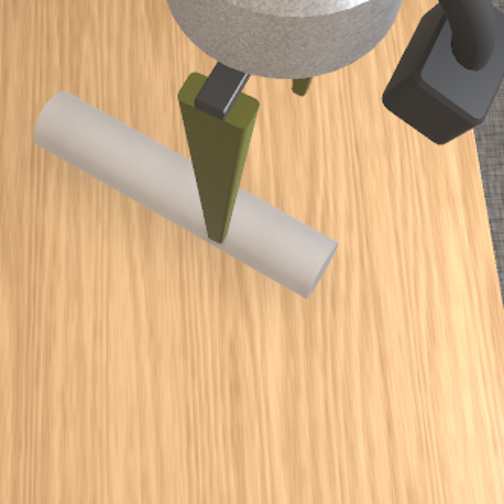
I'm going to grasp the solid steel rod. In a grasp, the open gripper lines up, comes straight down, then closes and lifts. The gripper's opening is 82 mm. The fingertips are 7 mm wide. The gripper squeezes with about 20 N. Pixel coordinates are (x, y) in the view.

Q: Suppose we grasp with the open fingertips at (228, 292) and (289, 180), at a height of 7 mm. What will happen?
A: It swings in the fingers, since they grip too far from its center of mass.
